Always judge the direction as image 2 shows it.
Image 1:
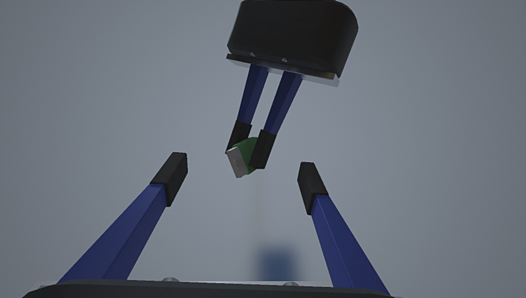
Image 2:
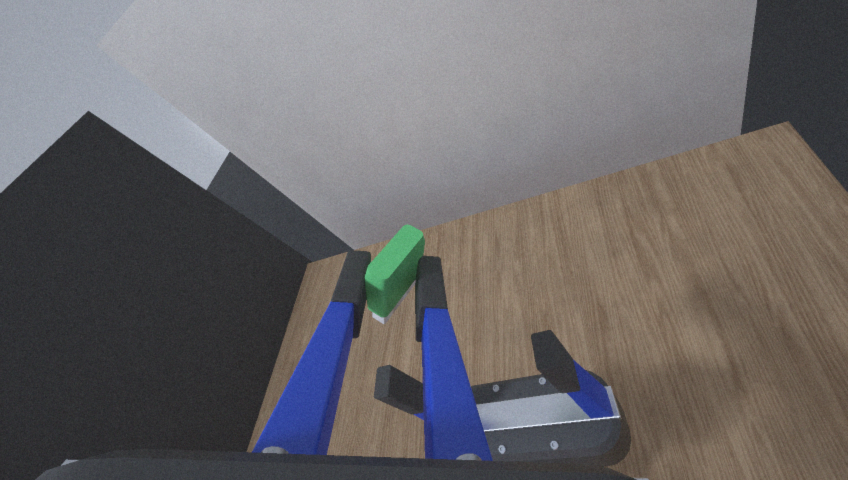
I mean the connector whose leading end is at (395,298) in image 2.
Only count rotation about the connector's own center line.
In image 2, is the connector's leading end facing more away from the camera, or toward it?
away
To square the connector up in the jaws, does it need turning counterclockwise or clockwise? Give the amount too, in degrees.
counterclockwise, 31 deg
